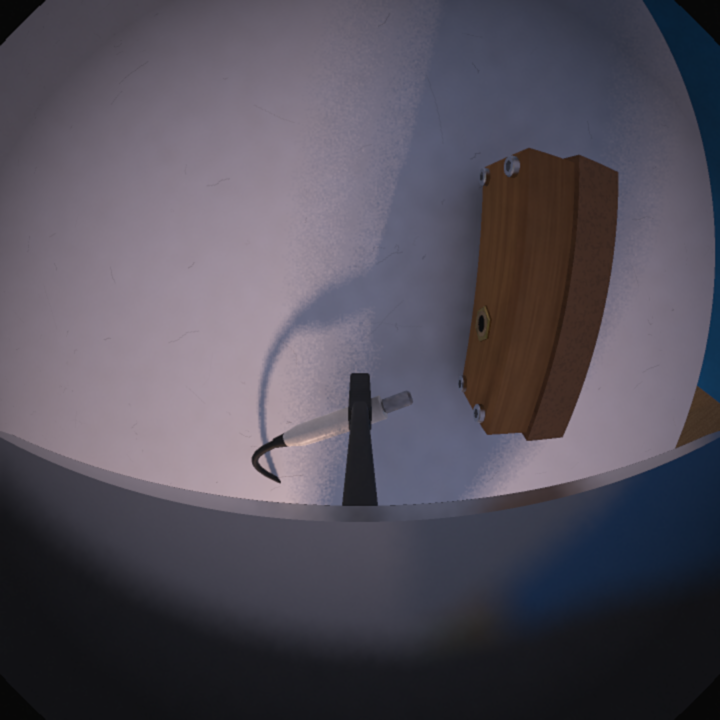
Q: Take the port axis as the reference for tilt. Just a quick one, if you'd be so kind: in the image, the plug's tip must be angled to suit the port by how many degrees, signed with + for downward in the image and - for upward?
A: +22.3°

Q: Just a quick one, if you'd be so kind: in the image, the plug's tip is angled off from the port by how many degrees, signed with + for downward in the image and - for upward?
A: -22.3°

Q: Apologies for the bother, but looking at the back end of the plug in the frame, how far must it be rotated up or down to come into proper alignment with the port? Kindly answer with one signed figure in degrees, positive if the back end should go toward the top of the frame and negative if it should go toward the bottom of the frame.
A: +22.3°

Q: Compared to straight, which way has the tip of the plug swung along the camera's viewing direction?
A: Toward the camera

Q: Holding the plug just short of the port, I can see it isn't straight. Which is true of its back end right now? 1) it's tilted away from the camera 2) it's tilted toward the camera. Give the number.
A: 1

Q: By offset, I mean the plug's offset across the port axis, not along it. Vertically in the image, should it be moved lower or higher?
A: Higher

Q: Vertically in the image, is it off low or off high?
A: Low

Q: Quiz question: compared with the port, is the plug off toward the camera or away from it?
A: Away from it

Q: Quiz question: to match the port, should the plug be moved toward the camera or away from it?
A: Toward it
